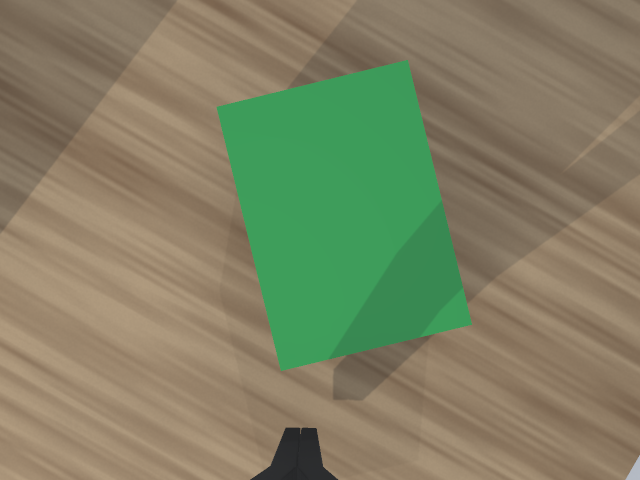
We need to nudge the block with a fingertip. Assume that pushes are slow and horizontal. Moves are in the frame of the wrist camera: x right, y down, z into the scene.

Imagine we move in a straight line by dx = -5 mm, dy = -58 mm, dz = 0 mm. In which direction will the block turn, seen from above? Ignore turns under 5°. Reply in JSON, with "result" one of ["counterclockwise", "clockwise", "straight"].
{"result": "clockwise"}

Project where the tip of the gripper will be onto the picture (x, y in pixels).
(283, 252)

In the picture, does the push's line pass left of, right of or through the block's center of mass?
Left of it
